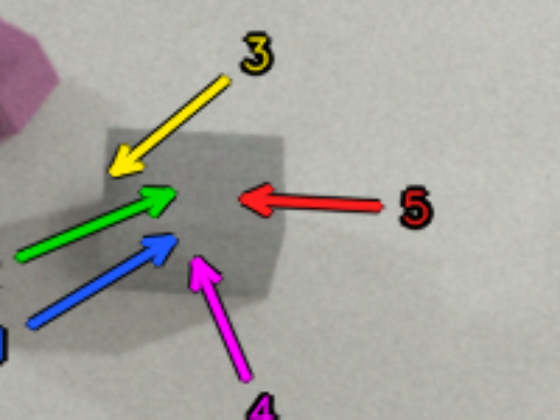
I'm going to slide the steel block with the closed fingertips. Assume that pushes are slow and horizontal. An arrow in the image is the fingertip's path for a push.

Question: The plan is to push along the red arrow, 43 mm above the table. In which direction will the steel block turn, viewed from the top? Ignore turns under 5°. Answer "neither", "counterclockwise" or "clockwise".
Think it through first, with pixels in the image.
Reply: The push goes from (377, 206) to (245, 199).
In the image, it goes mostly left.
The center of mass is at (188, 214). Projected to the push's height, it's at (191, 196).
The push's line passes through the center of mass.
Pushing left, through the center of mass, slides it with almost no turn.
Answer: neither
